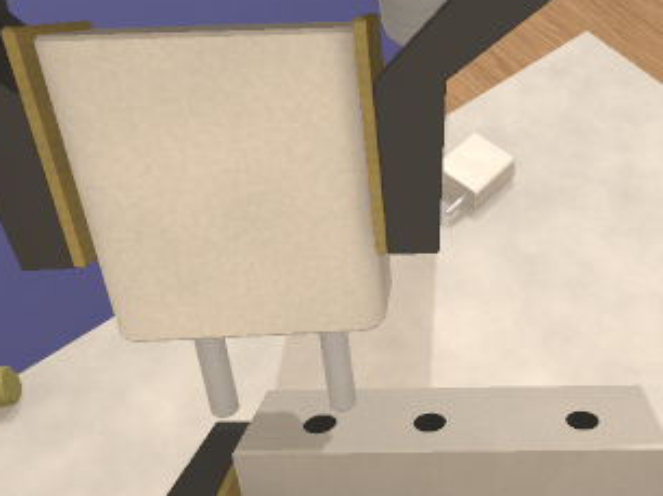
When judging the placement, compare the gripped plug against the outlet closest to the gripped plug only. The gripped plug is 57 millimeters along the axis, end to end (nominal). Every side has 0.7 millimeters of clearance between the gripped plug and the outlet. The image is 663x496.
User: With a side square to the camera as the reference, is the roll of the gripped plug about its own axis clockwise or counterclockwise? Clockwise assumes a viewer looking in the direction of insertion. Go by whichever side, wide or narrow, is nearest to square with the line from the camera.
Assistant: clockwise
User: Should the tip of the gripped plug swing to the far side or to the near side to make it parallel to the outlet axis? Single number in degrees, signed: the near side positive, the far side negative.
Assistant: 0
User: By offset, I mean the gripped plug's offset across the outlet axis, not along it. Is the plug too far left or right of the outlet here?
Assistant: left
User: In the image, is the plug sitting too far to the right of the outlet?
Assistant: No
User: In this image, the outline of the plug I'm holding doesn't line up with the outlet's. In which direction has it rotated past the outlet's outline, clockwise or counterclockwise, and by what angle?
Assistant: Counterclockwise, 4°.
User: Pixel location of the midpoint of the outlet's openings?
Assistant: (374, 423)
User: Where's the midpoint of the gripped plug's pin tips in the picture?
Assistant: (285, 408)
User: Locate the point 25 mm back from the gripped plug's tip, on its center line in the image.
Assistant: (258, 266)
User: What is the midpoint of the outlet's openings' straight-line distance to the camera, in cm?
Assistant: 11.9 cm
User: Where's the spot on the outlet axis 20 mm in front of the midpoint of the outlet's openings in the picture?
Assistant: (362, 319)
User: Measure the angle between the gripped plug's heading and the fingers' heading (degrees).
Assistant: 0
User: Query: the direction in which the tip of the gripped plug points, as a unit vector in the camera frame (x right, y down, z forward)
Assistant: [0.02, 0.90, 0.44]
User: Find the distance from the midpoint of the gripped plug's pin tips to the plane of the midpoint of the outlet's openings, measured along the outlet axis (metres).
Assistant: 0.0060
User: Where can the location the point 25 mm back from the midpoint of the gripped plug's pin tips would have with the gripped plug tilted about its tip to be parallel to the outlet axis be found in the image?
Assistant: (258, 266)
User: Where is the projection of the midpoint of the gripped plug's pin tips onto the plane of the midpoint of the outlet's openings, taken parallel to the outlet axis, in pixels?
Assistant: (290, 438)
